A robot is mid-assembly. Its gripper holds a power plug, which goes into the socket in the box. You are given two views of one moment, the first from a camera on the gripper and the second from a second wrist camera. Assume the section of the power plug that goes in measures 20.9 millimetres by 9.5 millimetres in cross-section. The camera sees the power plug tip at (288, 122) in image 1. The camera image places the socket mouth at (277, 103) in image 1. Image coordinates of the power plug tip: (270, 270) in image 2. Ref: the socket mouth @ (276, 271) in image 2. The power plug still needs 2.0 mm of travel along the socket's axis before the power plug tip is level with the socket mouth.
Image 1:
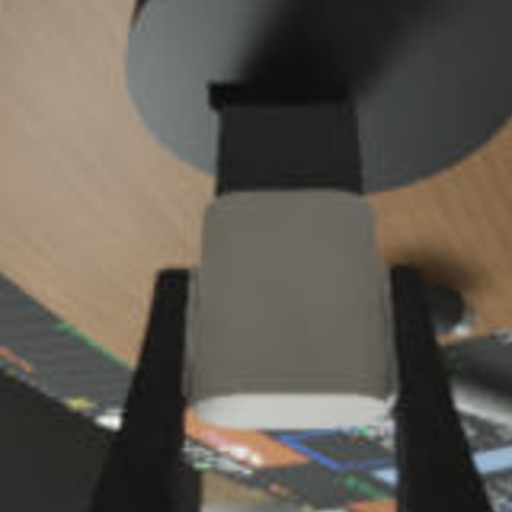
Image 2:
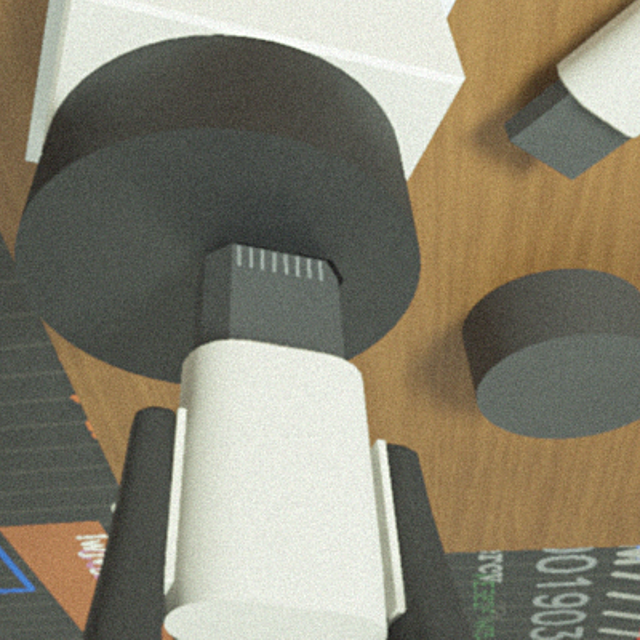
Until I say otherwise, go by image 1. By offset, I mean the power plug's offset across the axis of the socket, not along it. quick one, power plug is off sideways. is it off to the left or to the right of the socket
to the right
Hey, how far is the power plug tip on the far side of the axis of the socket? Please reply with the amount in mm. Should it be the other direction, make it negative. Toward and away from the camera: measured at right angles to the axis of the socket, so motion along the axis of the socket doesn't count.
2
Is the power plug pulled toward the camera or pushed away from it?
pushed
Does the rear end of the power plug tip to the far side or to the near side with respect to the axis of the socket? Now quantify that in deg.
0°
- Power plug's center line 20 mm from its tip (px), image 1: (289, 230)
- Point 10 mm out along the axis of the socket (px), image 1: (277, 153)
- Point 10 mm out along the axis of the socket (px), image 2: (277, 326)
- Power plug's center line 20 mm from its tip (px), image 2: (272, 392)
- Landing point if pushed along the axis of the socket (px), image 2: (270, 259)
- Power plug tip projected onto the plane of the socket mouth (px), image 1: (287, 113)
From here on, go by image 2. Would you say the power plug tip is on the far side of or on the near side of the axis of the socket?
Near side
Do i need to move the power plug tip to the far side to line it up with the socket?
Yes
